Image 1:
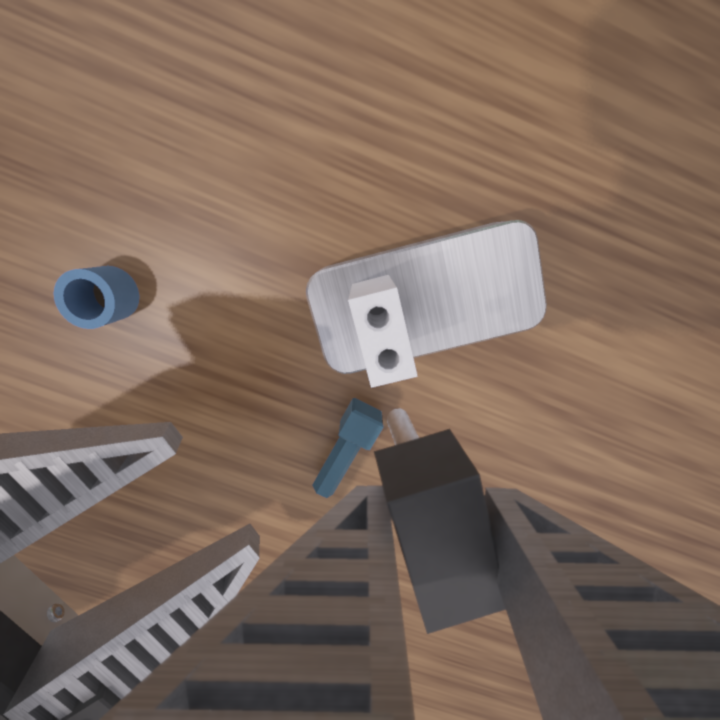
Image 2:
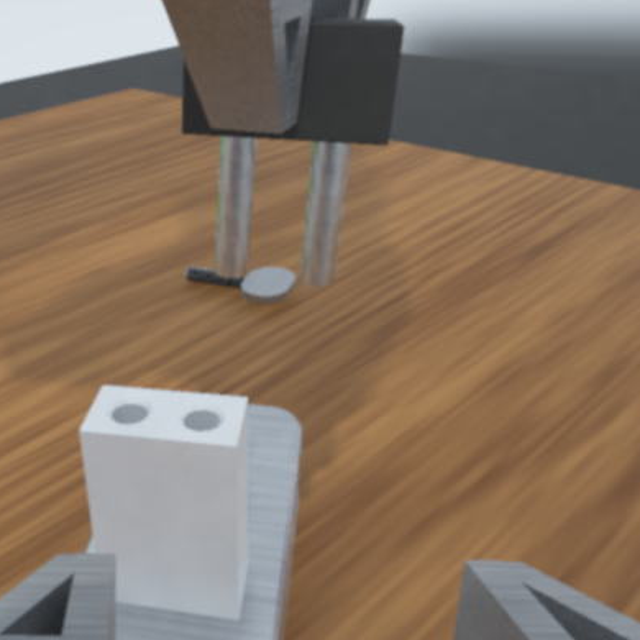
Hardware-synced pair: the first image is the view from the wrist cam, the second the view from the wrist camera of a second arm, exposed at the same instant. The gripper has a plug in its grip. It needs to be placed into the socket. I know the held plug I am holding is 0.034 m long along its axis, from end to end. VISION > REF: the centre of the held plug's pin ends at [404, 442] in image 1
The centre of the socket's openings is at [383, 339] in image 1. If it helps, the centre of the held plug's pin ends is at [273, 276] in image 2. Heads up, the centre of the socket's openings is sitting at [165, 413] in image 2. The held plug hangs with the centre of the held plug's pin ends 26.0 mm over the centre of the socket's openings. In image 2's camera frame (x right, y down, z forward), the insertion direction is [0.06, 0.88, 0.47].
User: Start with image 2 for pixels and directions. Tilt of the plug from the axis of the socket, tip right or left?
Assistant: left
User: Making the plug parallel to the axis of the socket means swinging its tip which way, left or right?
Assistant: right
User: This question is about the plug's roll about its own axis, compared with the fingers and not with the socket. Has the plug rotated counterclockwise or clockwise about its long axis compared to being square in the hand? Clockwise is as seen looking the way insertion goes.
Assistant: counterclockwise
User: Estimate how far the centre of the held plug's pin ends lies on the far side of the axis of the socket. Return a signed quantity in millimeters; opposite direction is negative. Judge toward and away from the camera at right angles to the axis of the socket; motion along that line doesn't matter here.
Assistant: -3.8
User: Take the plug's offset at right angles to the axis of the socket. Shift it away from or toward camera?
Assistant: Away
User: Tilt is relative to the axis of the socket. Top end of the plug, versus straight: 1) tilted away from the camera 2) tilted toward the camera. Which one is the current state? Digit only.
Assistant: 1
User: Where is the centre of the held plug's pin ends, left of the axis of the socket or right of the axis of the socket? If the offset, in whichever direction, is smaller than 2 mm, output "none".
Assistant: right
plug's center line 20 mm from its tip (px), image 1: [427, 499]
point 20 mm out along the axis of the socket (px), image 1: [387, 360]
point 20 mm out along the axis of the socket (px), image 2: [157, 304]
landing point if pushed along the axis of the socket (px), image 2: [271, 426]
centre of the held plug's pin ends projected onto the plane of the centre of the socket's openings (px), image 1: [395, 397]
